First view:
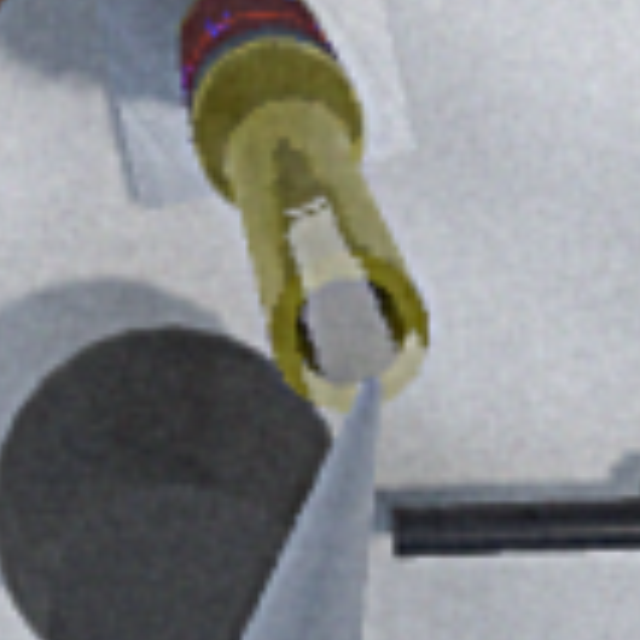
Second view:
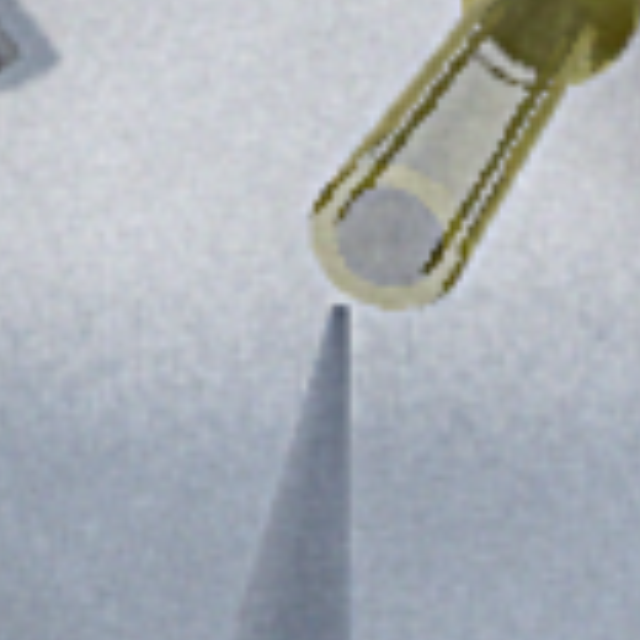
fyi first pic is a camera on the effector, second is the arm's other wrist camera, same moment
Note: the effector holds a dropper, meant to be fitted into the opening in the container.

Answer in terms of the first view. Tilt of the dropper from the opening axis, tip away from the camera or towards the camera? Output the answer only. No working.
away

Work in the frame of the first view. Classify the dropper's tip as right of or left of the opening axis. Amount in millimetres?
right, 0.2 mm

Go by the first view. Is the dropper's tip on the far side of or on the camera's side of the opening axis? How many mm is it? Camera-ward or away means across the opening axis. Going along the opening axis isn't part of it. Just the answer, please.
camera's side, 0.4 mm

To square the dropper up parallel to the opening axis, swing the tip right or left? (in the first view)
left
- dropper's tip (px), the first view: (372, 387)
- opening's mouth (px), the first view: (349, 331)
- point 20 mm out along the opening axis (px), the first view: (382, 425)
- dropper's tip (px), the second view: (340, 313)
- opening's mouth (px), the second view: (389, 237)
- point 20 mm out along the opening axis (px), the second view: (315, 345)
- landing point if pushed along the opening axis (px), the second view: (388, 242)
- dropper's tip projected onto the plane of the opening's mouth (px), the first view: (350, 326)
